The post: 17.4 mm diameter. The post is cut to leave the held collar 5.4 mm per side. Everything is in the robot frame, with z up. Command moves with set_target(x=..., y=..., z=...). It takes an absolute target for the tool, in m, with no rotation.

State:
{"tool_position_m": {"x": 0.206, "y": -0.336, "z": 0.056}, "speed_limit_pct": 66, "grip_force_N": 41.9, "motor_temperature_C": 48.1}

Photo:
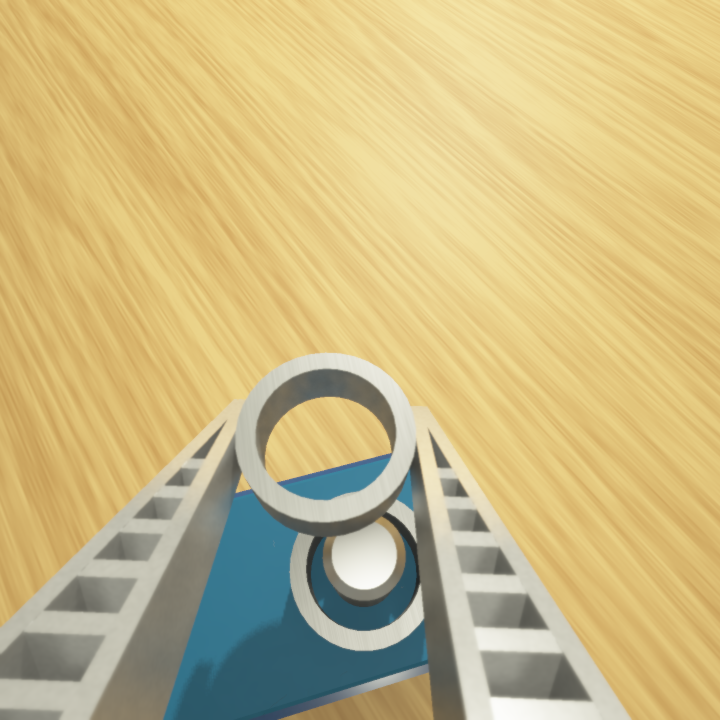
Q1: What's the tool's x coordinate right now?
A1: 0.206
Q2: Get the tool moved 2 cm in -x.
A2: set_target(x=0.186, y=-0.336, z=0.056)
